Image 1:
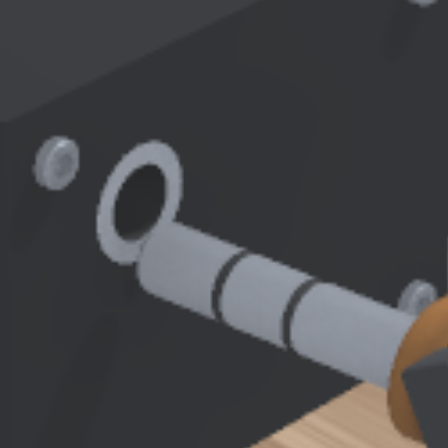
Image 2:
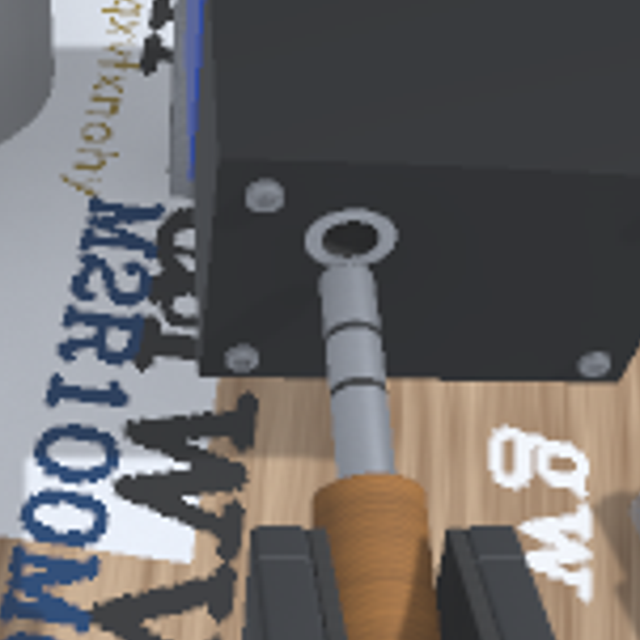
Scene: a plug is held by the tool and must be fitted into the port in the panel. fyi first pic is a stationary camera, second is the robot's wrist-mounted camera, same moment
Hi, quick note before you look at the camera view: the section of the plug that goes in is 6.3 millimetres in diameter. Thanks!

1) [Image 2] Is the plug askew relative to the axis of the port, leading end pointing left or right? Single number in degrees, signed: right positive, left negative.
0
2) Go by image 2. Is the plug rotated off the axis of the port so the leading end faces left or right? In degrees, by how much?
0 deg
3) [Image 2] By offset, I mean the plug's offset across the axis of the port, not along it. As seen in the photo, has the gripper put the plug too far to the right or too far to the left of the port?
It has put it too far to the left.
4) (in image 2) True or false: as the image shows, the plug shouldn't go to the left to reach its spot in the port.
True
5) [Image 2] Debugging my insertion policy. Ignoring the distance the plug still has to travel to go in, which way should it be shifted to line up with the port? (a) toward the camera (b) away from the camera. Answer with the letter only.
a
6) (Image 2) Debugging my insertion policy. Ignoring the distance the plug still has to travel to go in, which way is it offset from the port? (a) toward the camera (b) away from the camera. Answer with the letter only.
b
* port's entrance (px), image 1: (139,202)
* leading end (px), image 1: (154,254)
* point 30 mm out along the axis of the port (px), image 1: (419,313)
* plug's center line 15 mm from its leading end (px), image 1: (291,309)
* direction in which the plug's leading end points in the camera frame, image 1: [-0.73, -0.30, 0.62]
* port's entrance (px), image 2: (350,239)
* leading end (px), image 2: (346,273)
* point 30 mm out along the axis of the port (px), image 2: (374,466)
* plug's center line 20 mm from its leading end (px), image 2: (361,419)
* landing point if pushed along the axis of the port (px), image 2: (344,261)
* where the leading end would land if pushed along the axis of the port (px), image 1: (139,248)
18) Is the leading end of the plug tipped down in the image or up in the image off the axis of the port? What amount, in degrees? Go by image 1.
0 deg
